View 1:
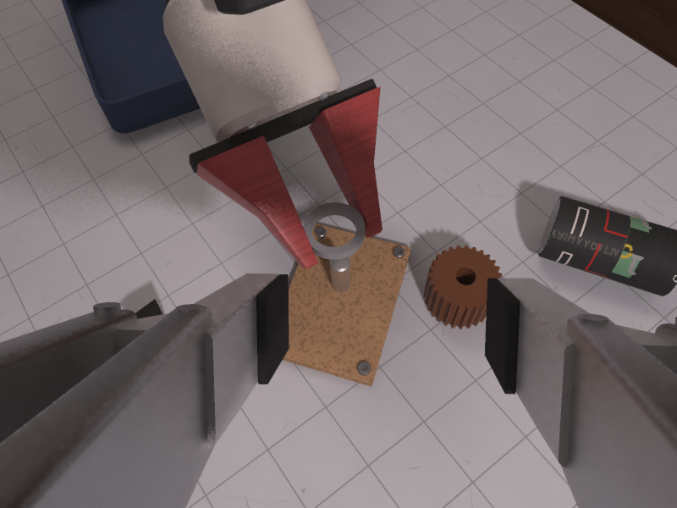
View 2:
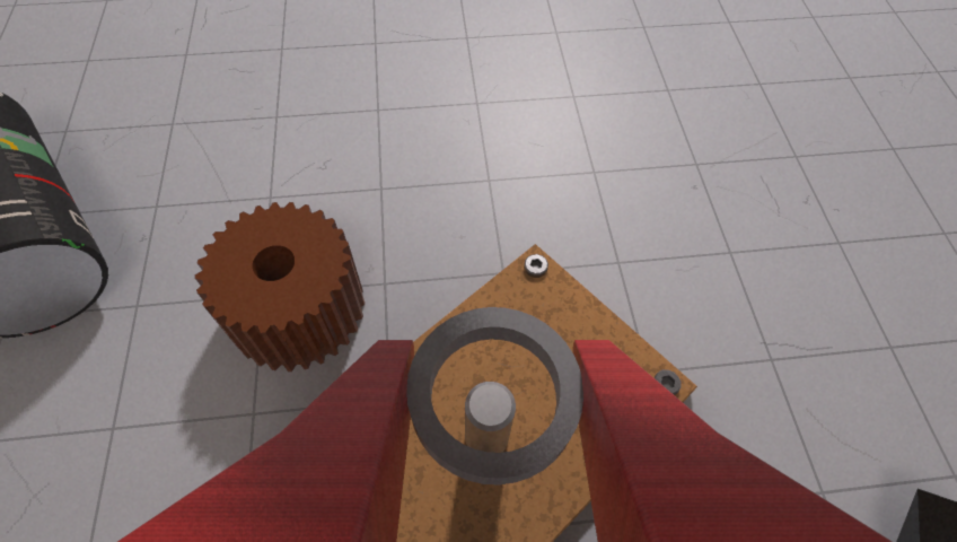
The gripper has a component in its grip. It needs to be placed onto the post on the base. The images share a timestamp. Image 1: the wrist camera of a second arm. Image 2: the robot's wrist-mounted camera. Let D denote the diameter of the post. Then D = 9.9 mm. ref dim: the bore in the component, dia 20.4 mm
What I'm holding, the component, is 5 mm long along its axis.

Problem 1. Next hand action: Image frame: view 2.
Move the component 5 mm away from the camera. Then guide it straight on.
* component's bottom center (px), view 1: [334, 233]
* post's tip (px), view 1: [340, 261]
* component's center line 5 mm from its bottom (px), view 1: [334, 227]
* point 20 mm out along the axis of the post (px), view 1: [339, 239]
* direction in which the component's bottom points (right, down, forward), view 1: [0.03, 0.51, 0.86]
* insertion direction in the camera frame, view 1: [0.03, 0.51, 0.86]
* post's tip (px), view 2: [490, 404]
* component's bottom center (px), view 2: [493, 396]
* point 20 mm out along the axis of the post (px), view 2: [494, 366]
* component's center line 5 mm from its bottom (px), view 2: [495, 386]
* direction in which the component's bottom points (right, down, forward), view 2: [-0.02, 0.52, 0.86]
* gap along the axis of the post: 19 mm
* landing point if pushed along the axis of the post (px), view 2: [490, 428]
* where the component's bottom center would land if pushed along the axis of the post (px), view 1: [335, 254]
